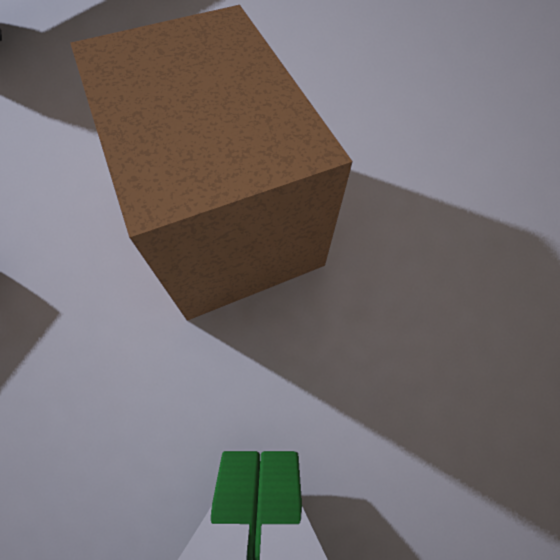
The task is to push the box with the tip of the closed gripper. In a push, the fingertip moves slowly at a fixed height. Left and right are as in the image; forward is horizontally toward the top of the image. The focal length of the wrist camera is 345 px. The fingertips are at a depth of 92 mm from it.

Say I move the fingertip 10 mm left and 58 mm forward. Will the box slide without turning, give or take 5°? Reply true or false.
true

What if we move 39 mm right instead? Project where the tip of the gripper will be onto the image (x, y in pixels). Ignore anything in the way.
(404, 460)

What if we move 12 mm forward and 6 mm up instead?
(260, 412)
